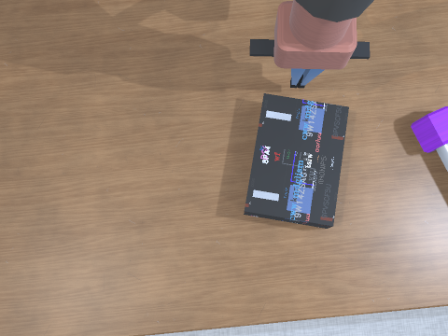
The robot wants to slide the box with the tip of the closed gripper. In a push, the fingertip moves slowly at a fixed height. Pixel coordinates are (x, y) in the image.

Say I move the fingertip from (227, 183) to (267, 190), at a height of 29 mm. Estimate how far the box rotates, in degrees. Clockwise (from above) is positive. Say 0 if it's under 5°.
-16
